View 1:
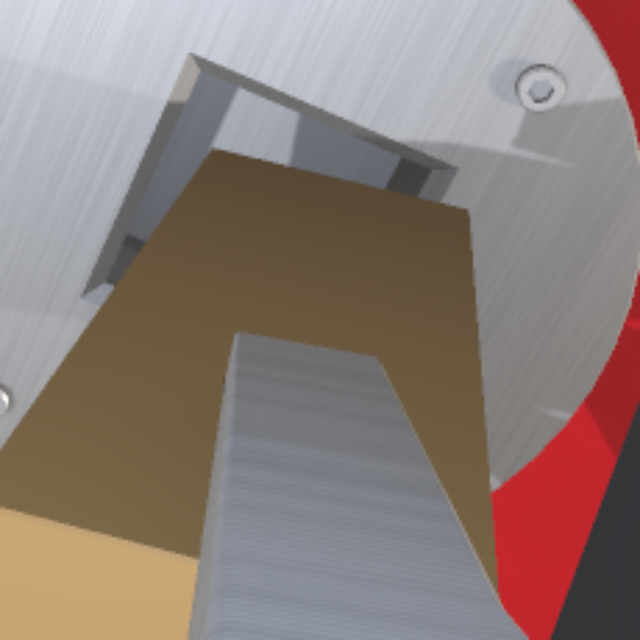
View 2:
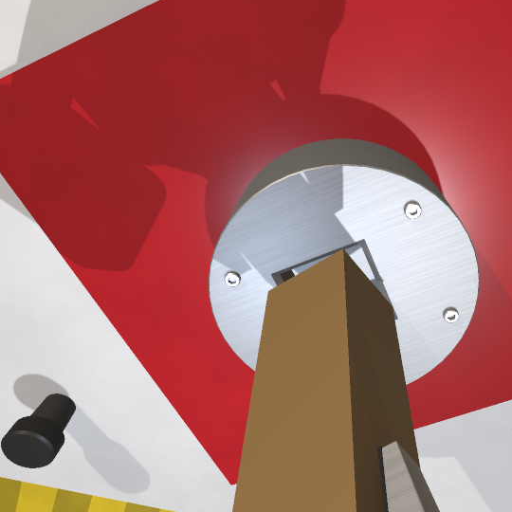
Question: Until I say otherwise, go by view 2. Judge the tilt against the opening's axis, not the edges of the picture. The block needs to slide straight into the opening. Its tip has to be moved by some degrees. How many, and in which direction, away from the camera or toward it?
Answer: 10 degrees, away from the camera.
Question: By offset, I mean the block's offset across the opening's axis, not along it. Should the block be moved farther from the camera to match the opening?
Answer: Yes
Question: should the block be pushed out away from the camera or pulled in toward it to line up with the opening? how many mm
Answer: pushed out away from the camera, 5 mm
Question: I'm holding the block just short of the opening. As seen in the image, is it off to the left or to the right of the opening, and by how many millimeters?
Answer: To the left, 1 mm
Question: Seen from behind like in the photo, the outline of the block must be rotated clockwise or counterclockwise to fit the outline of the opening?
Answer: clockwise
